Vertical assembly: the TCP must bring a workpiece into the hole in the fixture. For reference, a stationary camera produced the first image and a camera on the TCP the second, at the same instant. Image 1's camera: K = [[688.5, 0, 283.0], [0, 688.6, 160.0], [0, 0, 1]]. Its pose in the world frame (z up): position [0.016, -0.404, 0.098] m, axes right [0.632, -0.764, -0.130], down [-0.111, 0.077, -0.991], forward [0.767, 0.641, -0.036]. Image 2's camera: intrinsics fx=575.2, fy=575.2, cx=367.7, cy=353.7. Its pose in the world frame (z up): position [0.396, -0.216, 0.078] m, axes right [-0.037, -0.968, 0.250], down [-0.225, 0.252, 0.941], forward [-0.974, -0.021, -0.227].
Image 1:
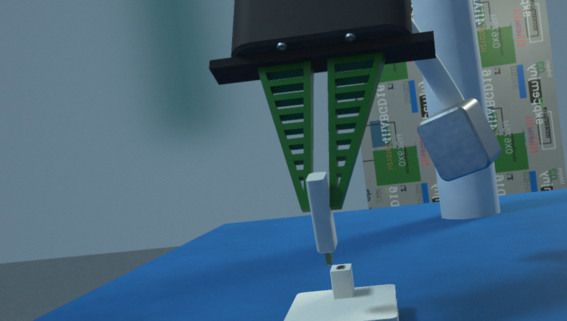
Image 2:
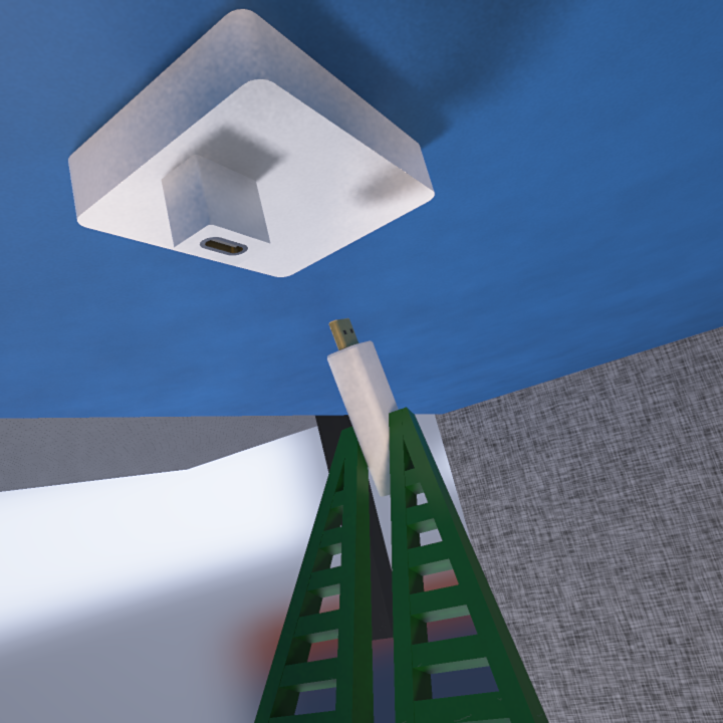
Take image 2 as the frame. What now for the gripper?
Swing the workpiece's back end 7° left and 11° closer to the camera, pivoting on its tip. Turn it 5° counterclockwise, as seen from its back end. Move the workpiece 20 mm left and 29 mm closer to the camera. Then guide it straight in.
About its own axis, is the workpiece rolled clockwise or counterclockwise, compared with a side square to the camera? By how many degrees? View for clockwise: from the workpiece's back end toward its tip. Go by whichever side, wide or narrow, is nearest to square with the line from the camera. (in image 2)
26° counterclockwise
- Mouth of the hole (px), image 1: [340, 267]
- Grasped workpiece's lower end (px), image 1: [330, 261]
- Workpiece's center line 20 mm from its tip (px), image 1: [323, 221]
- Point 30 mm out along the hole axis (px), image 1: [333, 209]
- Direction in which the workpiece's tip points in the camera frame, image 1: [0.17, 0.95, 0.25]
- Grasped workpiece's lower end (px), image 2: [338, 320]
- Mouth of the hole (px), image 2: [224, 246]
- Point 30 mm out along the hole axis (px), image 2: [257, 400]
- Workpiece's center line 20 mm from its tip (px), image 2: [369, 399]
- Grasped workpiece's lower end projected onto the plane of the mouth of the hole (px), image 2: [328, 281]
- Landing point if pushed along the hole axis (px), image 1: [332, 283]
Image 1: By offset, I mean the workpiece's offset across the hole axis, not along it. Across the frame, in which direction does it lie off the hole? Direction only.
left
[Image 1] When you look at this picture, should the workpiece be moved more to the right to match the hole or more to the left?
right
